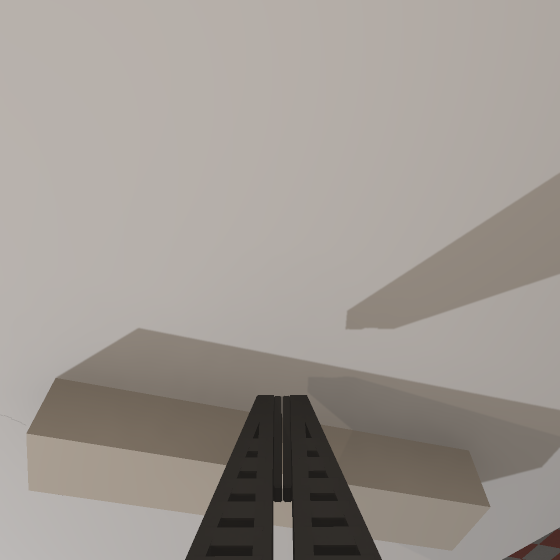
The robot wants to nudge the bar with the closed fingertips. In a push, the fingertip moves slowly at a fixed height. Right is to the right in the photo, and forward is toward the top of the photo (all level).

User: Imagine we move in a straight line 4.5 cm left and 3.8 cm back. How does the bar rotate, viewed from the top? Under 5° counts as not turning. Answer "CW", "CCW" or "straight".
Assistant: CCW
